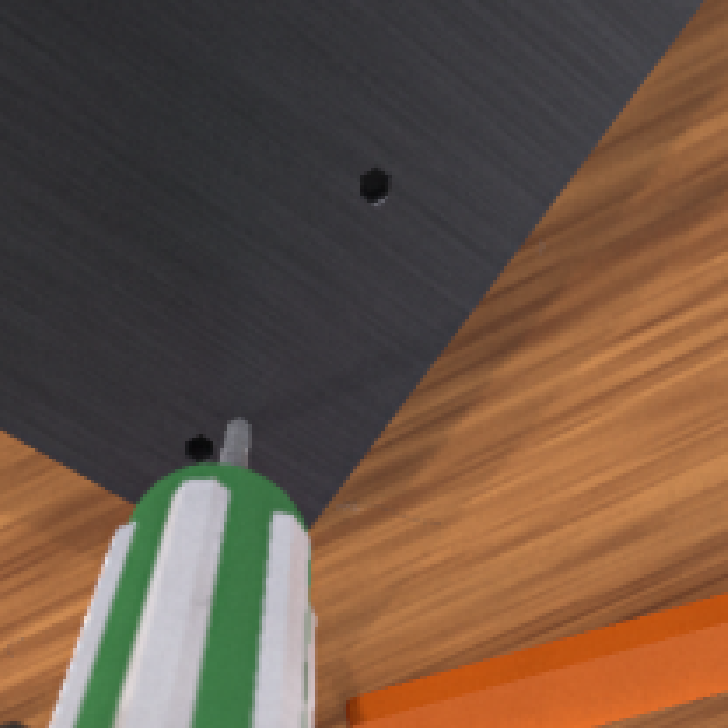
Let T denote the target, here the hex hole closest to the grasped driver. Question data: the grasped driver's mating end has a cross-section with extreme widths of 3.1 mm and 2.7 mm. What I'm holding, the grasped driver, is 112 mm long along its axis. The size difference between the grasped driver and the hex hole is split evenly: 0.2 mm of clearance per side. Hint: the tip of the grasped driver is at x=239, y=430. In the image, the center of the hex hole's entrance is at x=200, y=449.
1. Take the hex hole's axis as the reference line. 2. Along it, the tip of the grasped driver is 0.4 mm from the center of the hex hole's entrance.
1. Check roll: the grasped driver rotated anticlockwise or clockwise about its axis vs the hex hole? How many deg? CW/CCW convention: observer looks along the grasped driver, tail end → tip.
Unclear from this view: probably between 4 deg clockwise and 29 deg anticlockwise. I'd look again from closer, or from another side.
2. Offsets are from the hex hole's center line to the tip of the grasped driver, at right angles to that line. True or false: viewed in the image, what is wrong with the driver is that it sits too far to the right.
True
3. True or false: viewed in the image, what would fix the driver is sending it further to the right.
False
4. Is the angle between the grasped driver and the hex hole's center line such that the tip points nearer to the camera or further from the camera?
further
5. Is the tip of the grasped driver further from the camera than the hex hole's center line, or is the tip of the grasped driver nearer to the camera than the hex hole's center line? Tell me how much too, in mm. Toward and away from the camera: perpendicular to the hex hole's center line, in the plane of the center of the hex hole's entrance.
nearer, 2.3 mm
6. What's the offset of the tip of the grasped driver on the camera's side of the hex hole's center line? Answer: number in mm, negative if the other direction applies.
2.3
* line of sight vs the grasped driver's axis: 18 deg
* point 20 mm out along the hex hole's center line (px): x=204, y=535
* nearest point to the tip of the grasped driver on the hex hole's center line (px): x=200, y=451
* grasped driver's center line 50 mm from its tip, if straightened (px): x=262, y=678
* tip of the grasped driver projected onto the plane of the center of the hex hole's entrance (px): x=239, y=428
